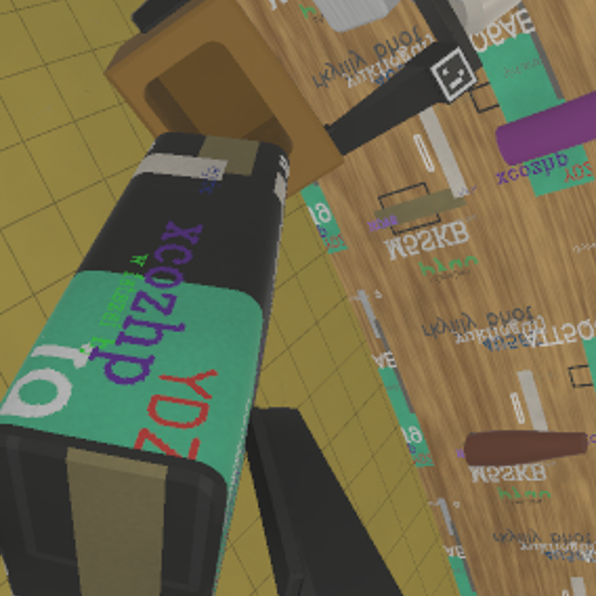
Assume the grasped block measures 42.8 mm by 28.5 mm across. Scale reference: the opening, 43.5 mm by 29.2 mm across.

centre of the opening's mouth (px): [219, 120]
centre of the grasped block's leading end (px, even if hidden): [216, 226]
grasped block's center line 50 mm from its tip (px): [166, 376]
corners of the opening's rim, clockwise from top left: [136, 91], [217, 34], [298, 150], [221, 200]
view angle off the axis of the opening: 15°
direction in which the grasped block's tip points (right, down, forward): [0.26, -0.60, 0.76]
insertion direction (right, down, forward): [0.08, -0.53, 0.84]
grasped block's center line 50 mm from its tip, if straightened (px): [224, 355]
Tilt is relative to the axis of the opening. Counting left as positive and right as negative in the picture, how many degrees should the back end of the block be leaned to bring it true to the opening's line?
-11°
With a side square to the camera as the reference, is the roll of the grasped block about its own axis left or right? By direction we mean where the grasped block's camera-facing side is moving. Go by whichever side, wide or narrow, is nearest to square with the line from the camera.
left
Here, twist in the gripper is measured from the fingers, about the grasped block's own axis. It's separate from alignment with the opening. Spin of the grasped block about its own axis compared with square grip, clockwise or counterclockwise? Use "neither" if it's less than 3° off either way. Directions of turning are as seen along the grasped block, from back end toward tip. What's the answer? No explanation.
neither
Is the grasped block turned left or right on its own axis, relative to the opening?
right
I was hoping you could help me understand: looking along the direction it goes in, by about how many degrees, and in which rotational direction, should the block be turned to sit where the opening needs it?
38° counterclockwise
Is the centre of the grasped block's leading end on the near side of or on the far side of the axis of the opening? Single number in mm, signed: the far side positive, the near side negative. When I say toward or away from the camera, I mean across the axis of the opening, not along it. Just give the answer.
+5.2
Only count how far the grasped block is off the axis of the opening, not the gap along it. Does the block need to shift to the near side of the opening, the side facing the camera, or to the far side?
near
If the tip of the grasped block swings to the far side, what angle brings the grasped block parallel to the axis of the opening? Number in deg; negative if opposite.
+5
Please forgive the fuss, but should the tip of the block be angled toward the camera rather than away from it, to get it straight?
No
